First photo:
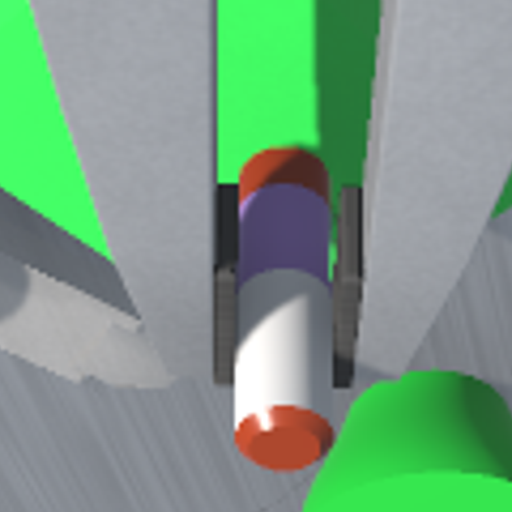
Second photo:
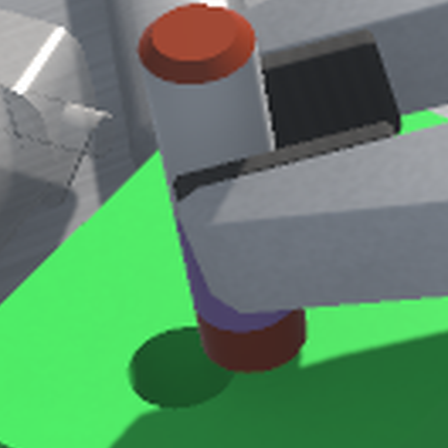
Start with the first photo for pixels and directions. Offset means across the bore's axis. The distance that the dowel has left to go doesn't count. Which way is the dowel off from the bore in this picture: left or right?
left

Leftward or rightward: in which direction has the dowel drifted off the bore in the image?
Leftward

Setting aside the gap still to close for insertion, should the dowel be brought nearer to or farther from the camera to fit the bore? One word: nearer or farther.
farther

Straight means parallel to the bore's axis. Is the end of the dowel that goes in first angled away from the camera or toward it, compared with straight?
away
